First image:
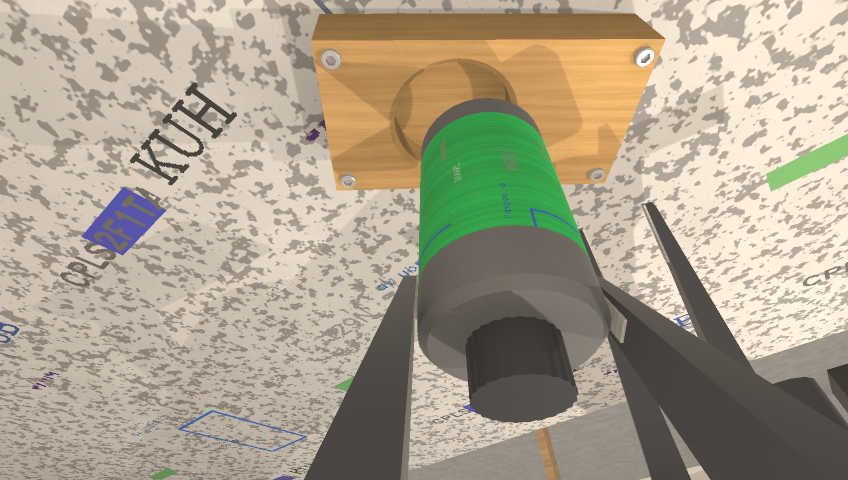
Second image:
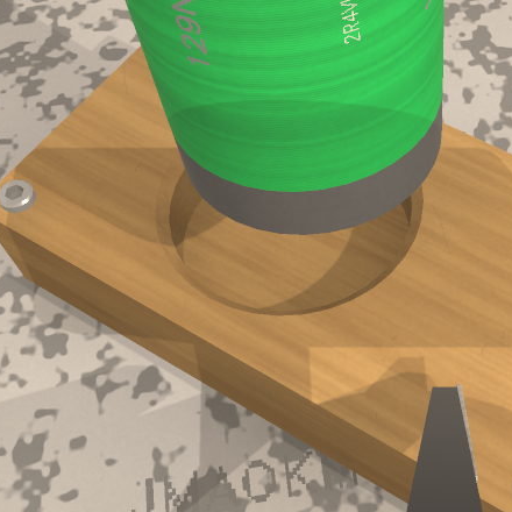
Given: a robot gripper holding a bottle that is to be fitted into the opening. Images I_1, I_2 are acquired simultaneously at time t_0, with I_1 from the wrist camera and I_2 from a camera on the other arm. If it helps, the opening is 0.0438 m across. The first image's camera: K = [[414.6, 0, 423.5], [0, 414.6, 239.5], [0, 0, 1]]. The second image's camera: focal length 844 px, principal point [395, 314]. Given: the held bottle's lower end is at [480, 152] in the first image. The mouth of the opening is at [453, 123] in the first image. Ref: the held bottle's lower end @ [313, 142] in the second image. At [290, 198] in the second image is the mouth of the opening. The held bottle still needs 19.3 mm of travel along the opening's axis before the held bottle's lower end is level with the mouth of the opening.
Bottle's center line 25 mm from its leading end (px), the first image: [488, 197]
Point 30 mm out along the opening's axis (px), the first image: [464, 172]
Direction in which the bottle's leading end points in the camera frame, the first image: [0.01, -0.69, 0.72]
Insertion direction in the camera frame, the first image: [-0.07, -0.72, 0.69]
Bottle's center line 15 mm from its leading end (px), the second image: [301, 66]
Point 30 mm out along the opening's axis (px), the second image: [268, 76]
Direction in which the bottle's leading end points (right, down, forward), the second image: [0.04, 0.55, 0.84]
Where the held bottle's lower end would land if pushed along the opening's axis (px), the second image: [322, 214]
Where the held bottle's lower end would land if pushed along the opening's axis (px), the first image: [471, 122]

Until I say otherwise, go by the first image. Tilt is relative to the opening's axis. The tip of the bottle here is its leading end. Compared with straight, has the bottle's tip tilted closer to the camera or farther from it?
Farther from the camera.

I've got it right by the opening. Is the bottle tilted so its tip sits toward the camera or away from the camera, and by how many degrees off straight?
Tip away from the camera, 4°

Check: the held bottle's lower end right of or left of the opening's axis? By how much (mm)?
6.5 mm right

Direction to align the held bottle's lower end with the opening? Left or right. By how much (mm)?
6.5 mm left
